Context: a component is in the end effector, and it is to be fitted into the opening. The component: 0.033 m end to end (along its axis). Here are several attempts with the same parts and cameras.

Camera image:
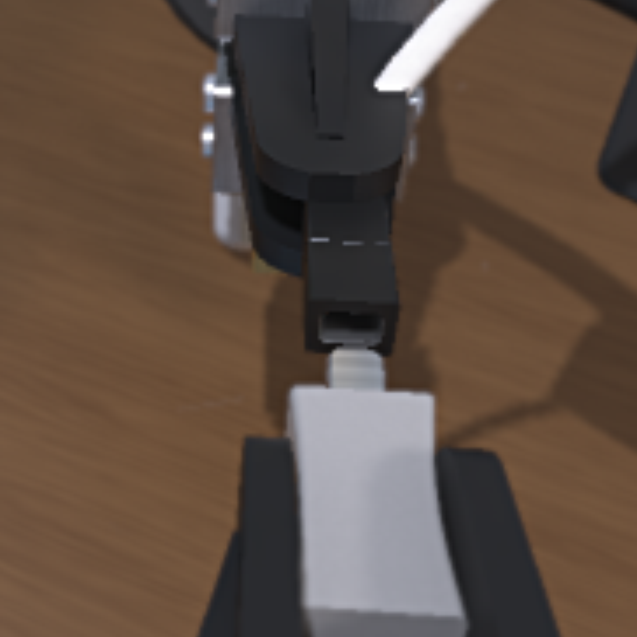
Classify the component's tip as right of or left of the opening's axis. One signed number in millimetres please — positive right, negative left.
0.0

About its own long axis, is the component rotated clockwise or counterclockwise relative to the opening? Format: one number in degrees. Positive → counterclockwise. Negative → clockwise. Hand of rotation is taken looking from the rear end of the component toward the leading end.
0.0

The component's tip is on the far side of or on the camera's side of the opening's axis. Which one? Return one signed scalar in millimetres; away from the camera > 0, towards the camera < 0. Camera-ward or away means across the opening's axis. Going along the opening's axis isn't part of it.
0.0

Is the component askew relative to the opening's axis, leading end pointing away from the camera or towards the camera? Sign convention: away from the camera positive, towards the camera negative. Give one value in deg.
0.0

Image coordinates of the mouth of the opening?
x=351, y=328

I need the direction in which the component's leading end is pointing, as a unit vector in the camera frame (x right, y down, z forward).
[0.07, -0.62, 0.78]

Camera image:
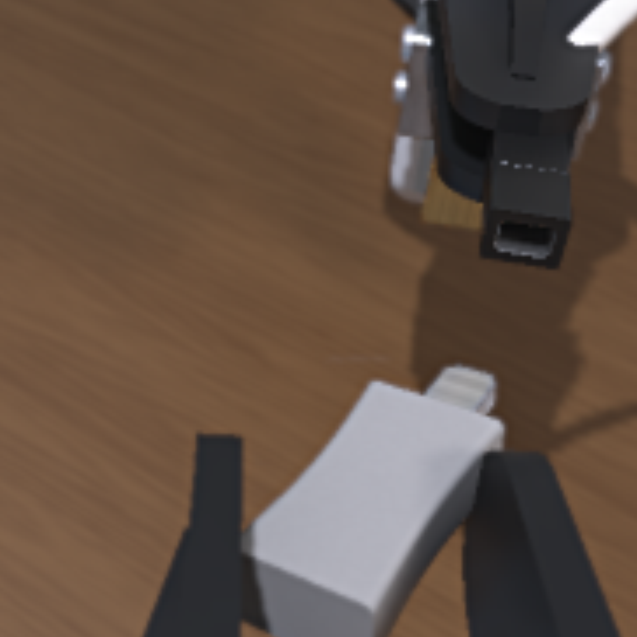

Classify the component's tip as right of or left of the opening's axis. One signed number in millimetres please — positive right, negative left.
-4.3

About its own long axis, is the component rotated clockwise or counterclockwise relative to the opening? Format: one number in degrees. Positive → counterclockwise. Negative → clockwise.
+6.9

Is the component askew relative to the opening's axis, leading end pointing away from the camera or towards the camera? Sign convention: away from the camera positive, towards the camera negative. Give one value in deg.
+4.7

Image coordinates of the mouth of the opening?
x=524, y=239

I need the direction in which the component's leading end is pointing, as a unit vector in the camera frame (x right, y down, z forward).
[0.56, -0.50, 0.66]
